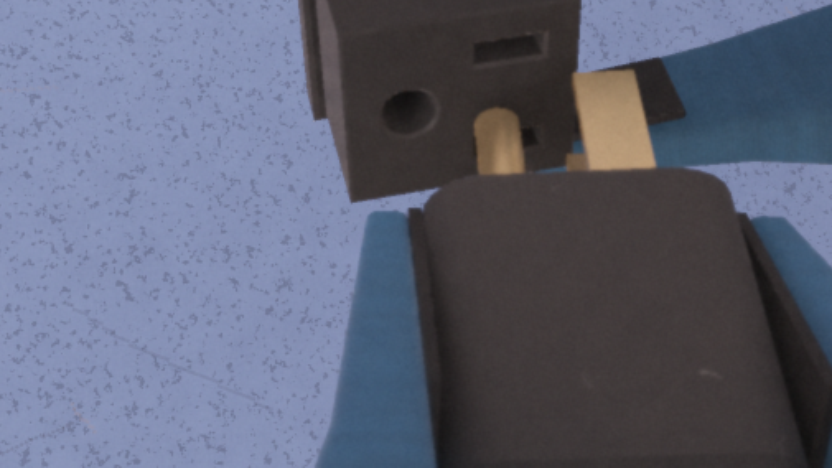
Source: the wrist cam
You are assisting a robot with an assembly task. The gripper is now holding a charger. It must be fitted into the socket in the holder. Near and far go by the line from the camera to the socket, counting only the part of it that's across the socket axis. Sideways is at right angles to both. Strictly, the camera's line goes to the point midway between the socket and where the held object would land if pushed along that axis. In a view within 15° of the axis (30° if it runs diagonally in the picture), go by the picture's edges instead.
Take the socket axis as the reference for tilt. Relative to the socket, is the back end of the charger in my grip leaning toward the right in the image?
No
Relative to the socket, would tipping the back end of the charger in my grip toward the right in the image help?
Yes
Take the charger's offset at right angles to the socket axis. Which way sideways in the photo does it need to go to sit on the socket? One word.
left
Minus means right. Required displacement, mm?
8.1 mm
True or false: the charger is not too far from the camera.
False
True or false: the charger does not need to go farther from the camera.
True
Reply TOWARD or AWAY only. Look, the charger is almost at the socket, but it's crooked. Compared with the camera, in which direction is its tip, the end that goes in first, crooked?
TOWARD
